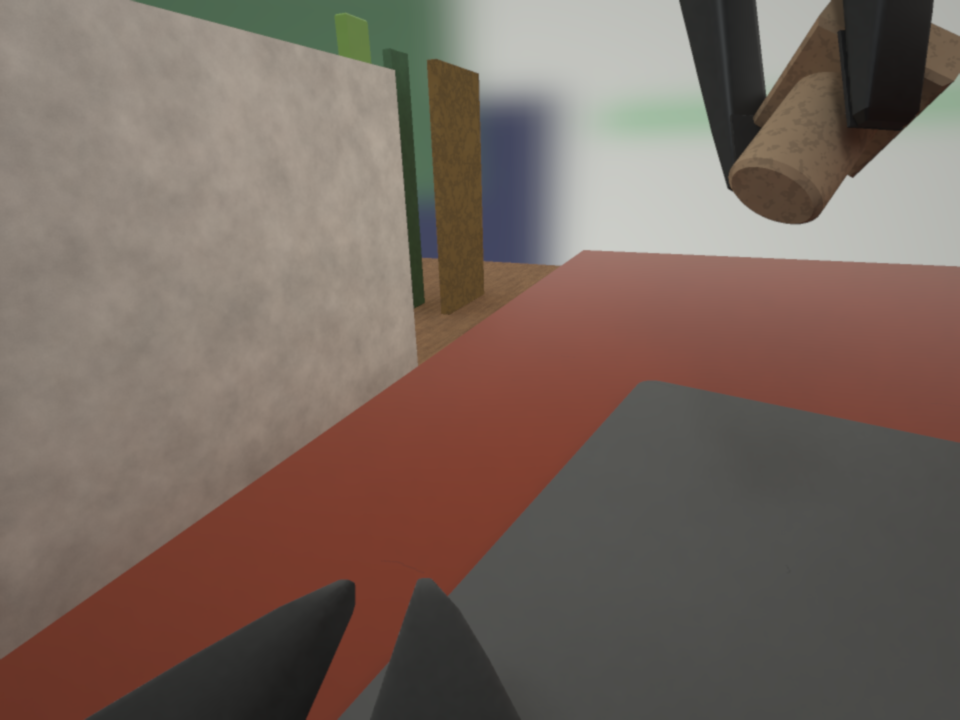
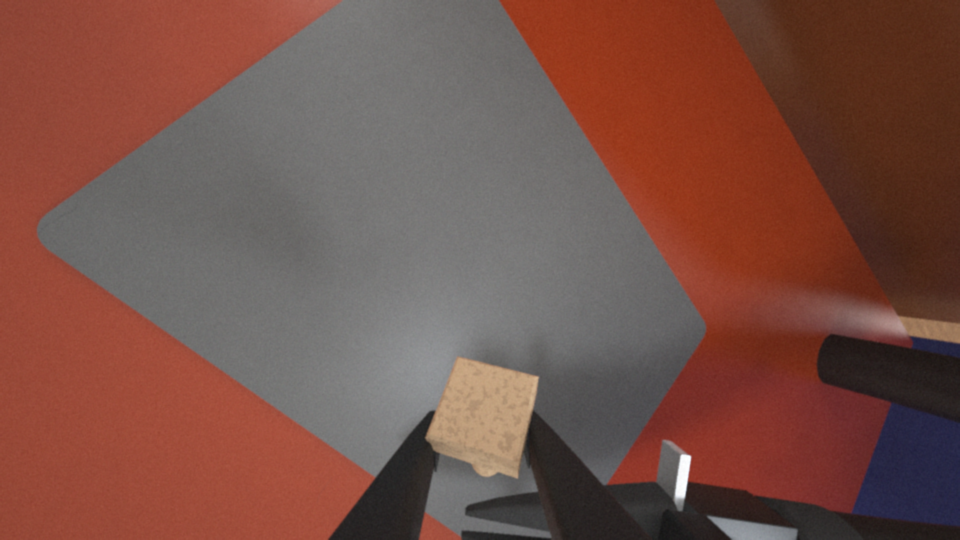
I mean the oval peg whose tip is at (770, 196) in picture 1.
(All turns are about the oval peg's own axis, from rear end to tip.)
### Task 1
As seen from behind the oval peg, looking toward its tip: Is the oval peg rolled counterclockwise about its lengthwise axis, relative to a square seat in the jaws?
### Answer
No

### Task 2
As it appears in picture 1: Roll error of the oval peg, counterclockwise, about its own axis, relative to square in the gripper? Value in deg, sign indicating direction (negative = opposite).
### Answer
19

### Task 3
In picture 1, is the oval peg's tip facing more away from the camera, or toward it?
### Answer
Toward

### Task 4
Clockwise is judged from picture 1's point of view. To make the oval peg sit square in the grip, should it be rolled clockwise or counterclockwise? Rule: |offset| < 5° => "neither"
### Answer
Clockwise

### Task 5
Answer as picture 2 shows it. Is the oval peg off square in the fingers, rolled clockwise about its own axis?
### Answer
Yes
